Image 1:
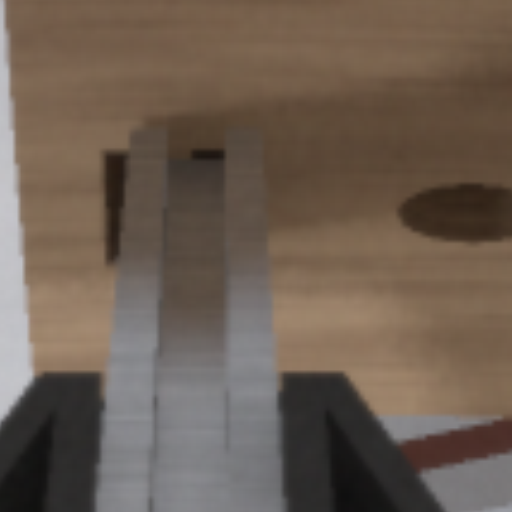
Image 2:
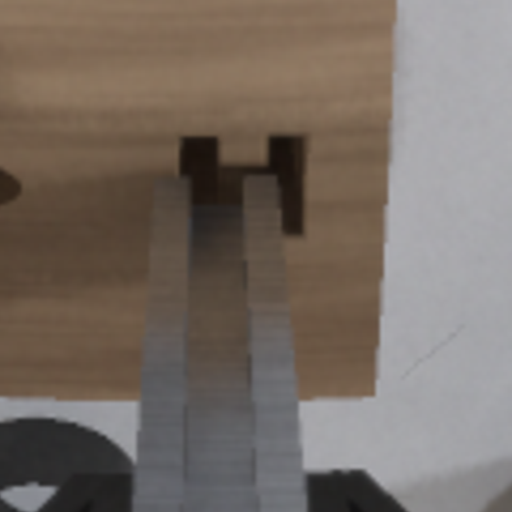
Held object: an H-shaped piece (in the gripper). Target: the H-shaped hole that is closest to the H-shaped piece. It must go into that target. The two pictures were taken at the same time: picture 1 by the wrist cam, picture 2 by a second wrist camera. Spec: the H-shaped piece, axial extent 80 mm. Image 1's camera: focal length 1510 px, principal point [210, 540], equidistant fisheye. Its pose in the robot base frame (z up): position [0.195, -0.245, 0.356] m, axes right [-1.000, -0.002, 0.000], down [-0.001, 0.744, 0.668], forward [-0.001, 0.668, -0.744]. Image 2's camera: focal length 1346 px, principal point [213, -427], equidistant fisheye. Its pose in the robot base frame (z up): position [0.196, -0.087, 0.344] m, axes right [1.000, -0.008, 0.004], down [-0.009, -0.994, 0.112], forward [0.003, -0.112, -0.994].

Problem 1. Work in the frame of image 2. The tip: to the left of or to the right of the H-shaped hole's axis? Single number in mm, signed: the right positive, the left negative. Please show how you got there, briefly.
Tip at [216, 225], H-shaped hole at [241, 189]
Gap along the axis ≈ 1.4 mm
Pushed straight in, it lands at [216, 218]
Its miss has a component of 25.9 px to the left
Scale that way ≈ 9.3 px/mm
Offset = 25.9 / 9.3 = 2.8 mm
=> -2.8

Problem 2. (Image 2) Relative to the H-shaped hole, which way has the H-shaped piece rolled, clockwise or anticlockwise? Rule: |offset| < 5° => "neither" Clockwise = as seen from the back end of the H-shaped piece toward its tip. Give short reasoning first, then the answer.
Across its tip, its midline runs from [156, 225] to [276, 224]
Matched to the H-shaped hole, that would run from [156, 225] to [276, 224]
So it's rolled about 0°
=> neither

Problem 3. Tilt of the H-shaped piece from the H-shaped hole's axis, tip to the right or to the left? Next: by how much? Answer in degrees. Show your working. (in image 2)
Tip at [216, 225]
30 mm back along its center line: [218, 405]
If it were straight, that would be at [218, 405]
The difference has a component of 0.0 px to the right
At about 11.36 px/mm, that's 0.0 / 11.36 = 0.0 mm
Its back end leans asin(0.0 / 30) = 0° that way
=> 0°

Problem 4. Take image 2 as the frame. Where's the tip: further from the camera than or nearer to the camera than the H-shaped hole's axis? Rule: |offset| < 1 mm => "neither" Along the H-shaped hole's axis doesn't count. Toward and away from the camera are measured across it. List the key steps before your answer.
Image 2: tip at [216, 225], H-shaped hole at [241, 189]
Image 1: tip at [196, 184], H-shaped hole at [170, 210]
Let g be the gap along the axis, d the offset away from image 2's camera, and s the offset to the right in image 2
s ≈ -2.8 mm
In image 2 it looks 3.9 mm out along the axis: 0.54 g + 0.84 d + 0.01 s = 3.9
In image 1 it looks -2.8 mm out along the axis: 0.49 g - 0.87 d + 0.06 s = -2.8
Solving: g = 1.4 mm, d = 3.8 mm
=> Further
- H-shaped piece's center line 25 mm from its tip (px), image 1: [194, 321]
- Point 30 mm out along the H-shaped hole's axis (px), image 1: [163, 380]
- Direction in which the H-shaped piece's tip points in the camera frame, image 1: [0.00, -0.67, 0.74]
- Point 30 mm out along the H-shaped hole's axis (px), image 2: [249, 364]
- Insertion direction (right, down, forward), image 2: [0.00, -0.11, 0.99]
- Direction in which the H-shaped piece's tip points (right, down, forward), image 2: [0.00, -0.11, 0.99]
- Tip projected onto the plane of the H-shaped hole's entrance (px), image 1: [196, 177]
